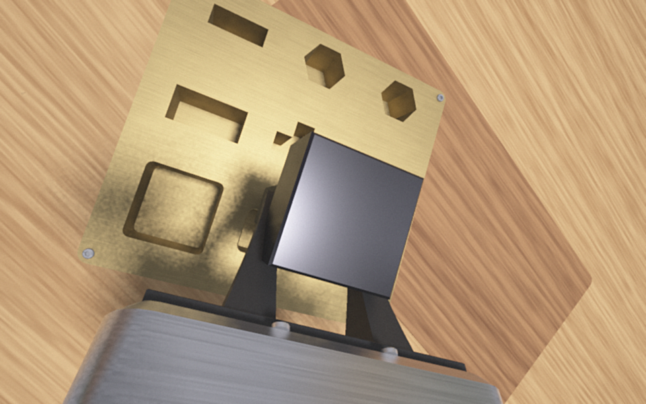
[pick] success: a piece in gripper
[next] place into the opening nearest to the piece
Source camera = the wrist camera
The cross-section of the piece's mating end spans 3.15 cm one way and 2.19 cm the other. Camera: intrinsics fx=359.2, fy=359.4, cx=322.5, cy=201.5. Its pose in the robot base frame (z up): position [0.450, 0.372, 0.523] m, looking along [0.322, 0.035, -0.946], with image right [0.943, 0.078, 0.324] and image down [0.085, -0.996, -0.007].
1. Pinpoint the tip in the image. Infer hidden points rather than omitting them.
[284, 213]

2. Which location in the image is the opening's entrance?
[271, 236]

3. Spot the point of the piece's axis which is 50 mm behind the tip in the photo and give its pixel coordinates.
[310, 215]

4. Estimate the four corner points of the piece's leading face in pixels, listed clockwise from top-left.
[266, 189], [312, 205], [302, 236], [255, 221]

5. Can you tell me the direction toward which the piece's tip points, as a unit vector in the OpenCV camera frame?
[-0.33, 0.01, 0.94]

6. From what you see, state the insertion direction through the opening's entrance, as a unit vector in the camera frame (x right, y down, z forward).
[-0.32, 0.01, 0.95]

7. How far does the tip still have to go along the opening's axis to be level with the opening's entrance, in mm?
Unclear from nearly end-on: probably 0 to 22 mm. A side view would settle it.

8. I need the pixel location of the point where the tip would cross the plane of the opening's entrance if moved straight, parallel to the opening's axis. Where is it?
[279, 212]

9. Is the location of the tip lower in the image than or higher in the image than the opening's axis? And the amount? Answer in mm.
higher, 15 mm

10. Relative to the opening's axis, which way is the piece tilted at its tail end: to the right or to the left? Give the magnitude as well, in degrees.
0°

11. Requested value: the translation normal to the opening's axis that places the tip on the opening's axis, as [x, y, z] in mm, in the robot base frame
[-3.9, -15.3, 0.0]

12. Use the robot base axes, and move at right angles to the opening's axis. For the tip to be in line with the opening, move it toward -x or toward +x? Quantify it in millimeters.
-x, 4 mm

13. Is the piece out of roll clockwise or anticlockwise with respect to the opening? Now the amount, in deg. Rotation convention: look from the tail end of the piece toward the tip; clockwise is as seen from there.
clockwise, 1°

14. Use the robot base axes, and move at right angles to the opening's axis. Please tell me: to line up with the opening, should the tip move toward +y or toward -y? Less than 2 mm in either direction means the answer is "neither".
-y

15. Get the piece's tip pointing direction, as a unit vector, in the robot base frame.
[0.00, 0.00, -1.00]
